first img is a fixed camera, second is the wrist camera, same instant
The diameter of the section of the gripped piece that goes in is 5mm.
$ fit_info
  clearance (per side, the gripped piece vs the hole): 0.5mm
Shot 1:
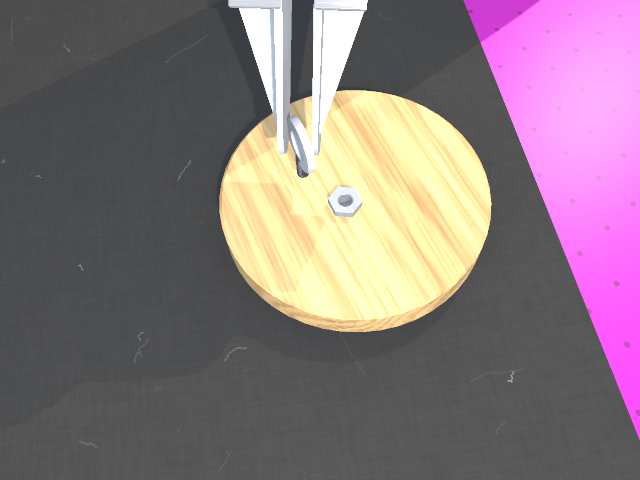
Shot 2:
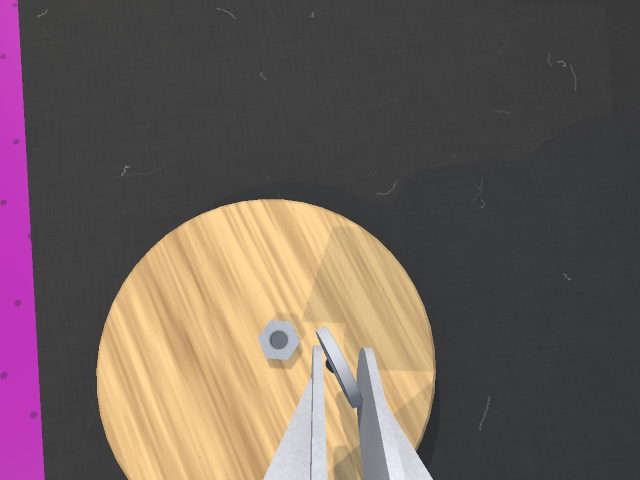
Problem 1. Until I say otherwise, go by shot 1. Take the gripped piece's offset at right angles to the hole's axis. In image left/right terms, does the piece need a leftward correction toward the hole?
No

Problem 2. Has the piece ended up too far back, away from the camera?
Yes
